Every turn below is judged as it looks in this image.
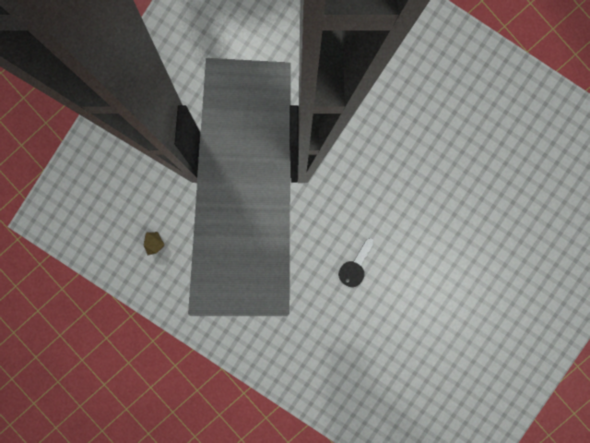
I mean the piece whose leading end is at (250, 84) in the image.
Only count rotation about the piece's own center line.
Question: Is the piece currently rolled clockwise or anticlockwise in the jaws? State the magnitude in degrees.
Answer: 4.7° clockwise

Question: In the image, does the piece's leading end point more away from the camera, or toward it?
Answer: away
